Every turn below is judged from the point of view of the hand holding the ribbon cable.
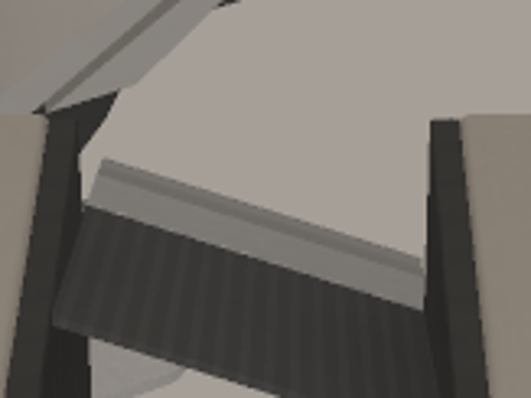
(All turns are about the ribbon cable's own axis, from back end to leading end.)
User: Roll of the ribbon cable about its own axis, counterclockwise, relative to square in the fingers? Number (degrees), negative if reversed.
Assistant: -17.5
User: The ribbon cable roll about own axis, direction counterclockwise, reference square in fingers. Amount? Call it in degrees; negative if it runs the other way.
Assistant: -17.5
